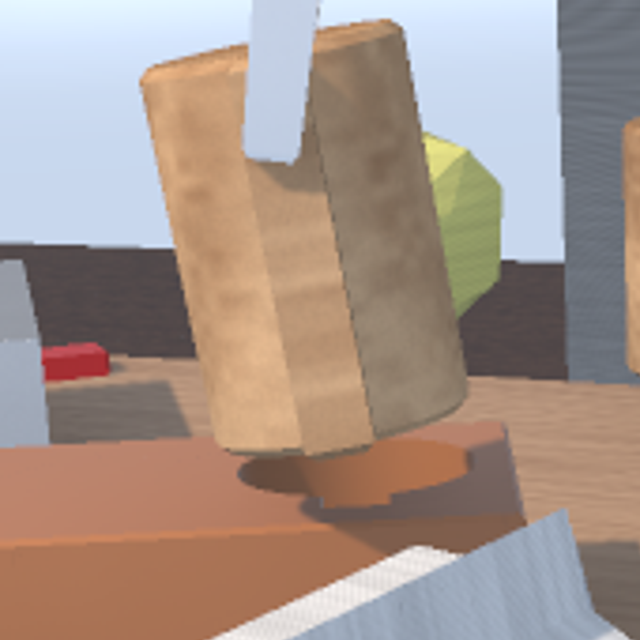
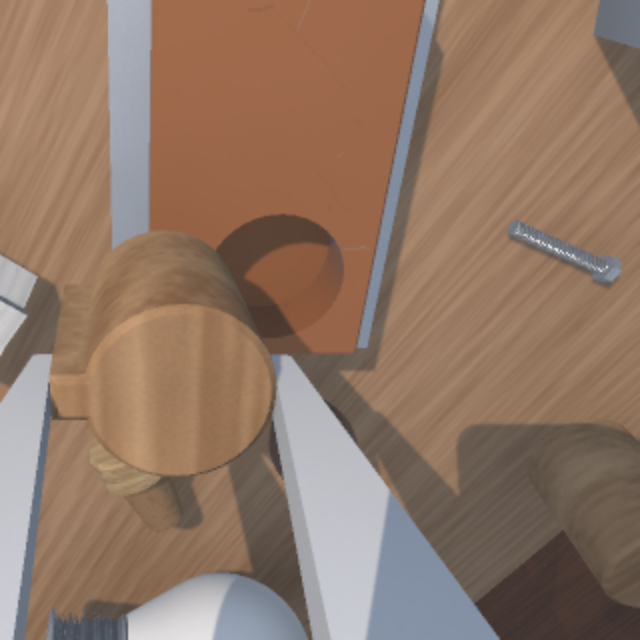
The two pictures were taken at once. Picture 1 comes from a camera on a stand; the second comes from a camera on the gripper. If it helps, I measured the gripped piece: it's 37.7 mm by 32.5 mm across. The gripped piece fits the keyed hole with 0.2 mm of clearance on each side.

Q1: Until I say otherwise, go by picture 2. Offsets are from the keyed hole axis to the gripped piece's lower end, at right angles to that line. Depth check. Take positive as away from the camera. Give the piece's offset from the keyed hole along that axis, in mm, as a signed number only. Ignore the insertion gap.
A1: -7.5

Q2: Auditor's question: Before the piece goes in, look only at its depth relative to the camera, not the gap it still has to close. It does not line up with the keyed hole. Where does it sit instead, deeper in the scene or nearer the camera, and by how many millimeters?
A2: Nearer the camera, 7.5 mm

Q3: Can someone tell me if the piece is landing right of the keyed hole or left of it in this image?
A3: It's landing left of it.

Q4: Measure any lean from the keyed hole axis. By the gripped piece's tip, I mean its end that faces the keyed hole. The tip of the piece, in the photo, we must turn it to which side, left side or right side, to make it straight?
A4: right

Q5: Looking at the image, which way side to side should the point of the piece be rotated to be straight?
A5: Right

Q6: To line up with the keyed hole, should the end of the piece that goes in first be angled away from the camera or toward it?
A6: toward
